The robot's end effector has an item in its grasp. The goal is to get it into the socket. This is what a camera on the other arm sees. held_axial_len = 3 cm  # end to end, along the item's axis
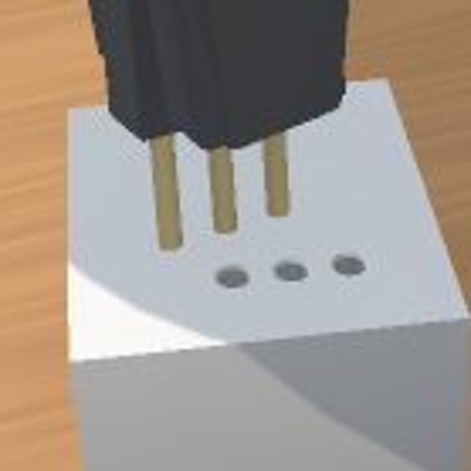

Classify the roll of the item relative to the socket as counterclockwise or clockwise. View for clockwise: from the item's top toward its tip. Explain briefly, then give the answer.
Across its tip, its midline runs from (160, 248) to (287, 209)
Matched to the socket, that would run from (154, 235) to (296, 221)
So it's rolled about 23° counterclockwise
Answer: counterclockwise
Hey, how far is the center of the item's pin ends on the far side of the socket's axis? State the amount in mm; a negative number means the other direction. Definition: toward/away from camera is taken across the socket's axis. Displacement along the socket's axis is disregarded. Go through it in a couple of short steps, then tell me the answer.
Tip at (225, 228), socket at (292, 270)
Gap along the axis ≈ 5.9 mm
Pushed straight in, it lands at (229, 284)
Its miss has a component of 10.6 px towards the camera
Scale that way ≈ 7.01 px/mm
Offset = 10.6 / 7.01 = 1.5 mm
Answer: -1.5
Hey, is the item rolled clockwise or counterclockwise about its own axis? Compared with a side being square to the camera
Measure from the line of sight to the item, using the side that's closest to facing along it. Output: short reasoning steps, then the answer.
Across its tip, its midline runs from (160, 248) to (287, 209)
Square to the camera, that would run from (154, 234) to (296, 222)
So it's rolled about 25° counterclockwise
Answer: counterclockwise
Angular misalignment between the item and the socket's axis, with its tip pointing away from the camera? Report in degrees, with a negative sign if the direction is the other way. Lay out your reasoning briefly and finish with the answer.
Tip at (225, 228)
10 mm back along its center line: (217, 119)
If it were straight, that would be at (218, 127)
The difference has a component of 8.3 px away from the camera
At about 6.41 px/mm, that's 8.3 / 6.41 = 1.3 mm
Its top leans asin(1.3 / 10) = 7° that way, so its tip points towards the camera
Answer: -7
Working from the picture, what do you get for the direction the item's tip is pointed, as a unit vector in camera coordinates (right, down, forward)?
[0.05, 0.93, 0.37]
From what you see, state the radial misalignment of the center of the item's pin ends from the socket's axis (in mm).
5.7 mm
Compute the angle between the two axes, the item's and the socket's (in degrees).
7°
